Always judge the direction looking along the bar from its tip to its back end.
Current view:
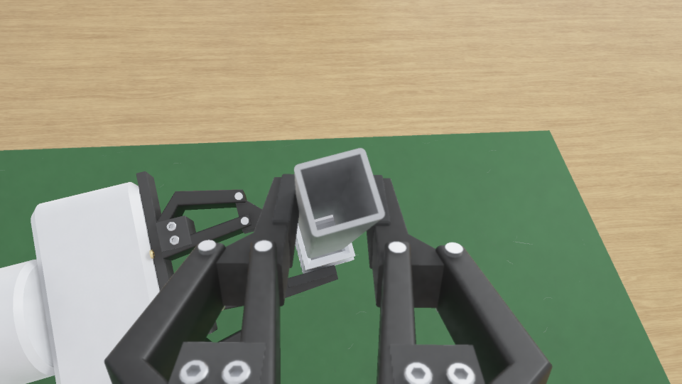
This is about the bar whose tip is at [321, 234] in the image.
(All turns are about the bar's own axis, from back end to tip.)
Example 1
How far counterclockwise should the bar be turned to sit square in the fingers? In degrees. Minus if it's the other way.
17
